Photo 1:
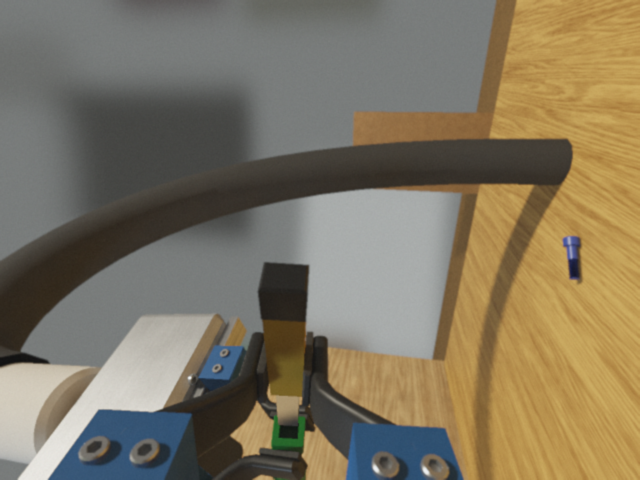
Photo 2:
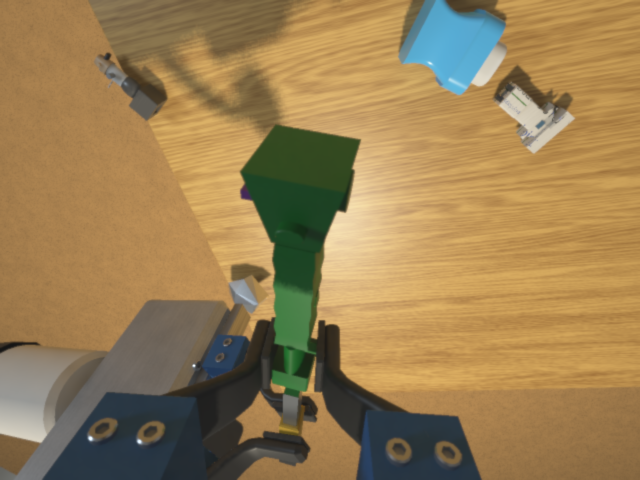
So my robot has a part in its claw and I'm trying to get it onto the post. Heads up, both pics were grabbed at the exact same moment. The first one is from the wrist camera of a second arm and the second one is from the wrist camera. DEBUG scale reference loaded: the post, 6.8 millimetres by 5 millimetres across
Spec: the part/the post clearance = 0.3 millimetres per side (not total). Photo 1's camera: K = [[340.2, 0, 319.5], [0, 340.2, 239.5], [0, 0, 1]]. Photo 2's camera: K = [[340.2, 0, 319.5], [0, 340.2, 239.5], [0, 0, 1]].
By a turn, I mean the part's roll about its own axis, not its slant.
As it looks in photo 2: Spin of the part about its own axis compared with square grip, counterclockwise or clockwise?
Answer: clockwise

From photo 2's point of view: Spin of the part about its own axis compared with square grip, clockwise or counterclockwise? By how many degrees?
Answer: clockwise, 10 degrees

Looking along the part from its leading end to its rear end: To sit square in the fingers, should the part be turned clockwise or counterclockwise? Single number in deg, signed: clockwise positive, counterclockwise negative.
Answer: 10

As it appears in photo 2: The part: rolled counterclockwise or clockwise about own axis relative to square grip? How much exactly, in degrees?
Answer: clockwise, 10 degrees
